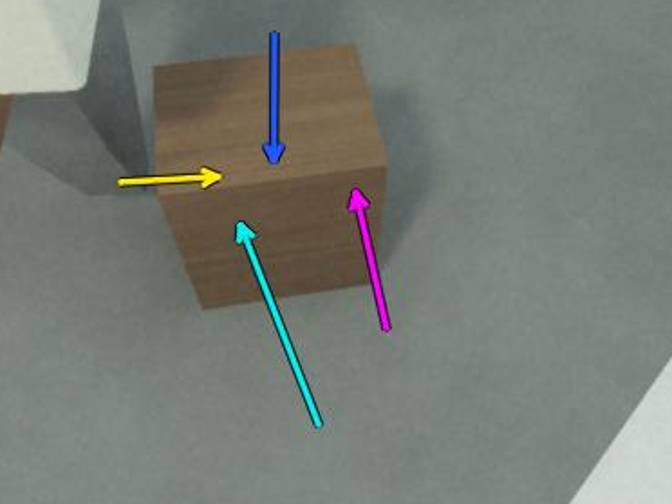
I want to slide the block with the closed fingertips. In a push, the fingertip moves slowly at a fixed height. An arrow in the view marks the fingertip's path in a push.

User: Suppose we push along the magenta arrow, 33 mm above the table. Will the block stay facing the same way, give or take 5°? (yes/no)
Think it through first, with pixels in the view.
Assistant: The push goes from (386, 328) to (355, 192).
In the view, it goes mostly up.
The center of mass is at (274, 185). Projected to the push's height, it's at (273, 179).
The push's line passes right of the center of mass.
Pushing up, right of the center of mass, turns it counterclockwise.
Answer: no
